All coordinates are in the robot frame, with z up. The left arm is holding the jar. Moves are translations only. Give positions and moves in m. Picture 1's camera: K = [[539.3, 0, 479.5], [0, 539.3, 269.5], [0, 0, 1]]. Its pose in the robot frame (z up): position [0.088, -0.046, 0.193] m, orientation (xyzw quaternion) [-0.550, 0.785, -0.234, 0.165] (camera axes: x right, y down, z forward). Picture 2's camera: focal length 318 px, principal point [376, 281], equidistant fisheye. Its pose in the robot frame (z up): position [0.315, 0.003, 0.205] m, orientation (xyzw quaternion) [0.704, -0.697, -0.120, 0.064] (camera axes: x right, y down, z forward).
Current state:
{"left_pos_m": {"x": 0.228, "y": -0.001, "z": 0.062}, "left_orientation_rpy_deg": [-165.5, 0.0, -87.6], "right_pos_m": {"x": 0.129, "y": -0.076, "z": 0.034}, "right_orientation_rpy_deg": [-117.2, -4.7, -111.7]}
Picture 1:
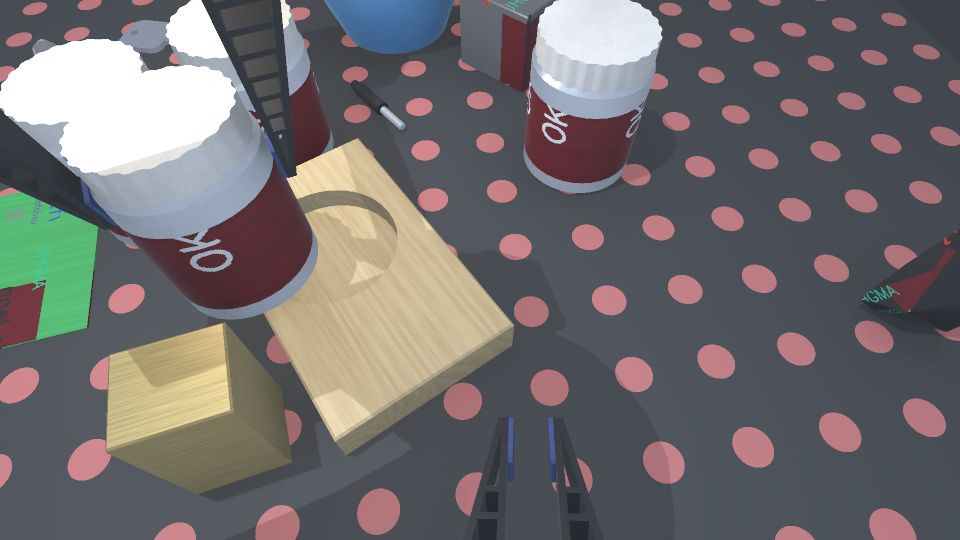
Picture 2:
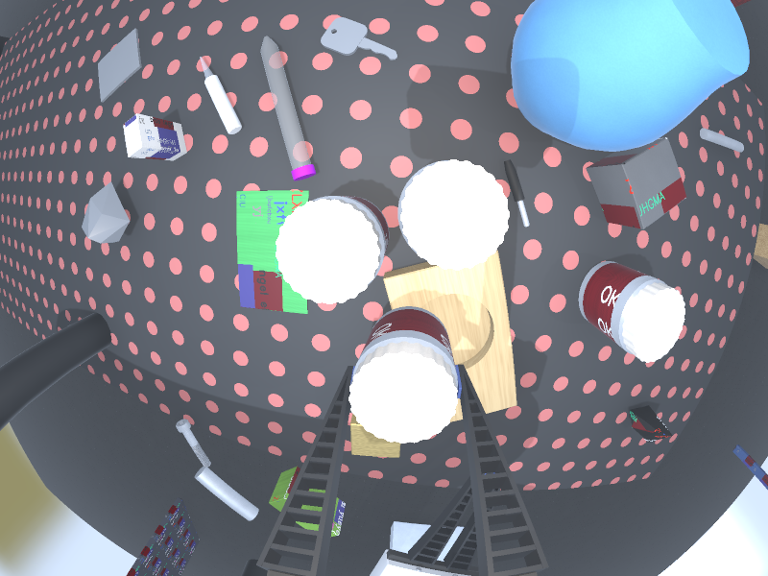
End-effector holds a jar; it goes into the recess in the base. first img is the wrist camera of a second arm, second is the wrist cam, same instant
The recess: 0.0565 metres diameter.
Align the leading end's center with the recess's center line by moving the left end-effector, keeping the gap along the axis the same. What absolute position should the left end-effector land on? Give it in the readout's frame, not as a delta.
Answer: {"x": 0.232, "y": -0.029, "z": 0.062}

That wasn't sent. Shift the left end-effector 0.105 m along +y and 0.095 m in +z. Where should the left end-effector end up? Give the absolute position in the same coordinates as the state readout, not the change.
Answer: {"x": 0.228, "y": 0.104, "z": 0.157}
